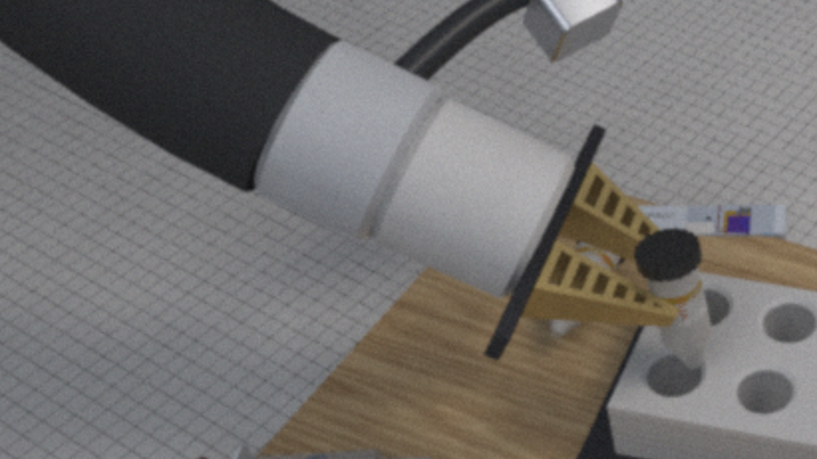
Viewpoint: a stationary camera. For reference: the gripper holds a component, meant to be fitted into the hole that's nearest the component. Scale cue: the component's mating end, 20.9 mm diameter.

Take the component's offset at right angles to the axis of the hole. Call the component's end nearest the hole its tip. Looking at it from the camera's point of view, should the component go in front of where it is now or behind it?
front
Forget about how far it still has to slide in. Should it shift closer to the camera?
Yes
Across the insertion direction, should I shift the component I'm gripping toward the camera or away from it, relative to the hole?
I should shift it toward the camera.
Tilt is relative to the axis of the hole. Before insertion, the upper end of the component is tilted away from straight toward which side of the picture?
Left
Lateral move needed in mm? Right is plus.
-9 mm
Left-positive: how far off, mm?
-9 mm
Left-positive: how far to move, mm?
9 mm
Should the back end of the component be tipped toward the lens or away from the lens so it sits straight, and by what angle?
Toward the lens, 6°
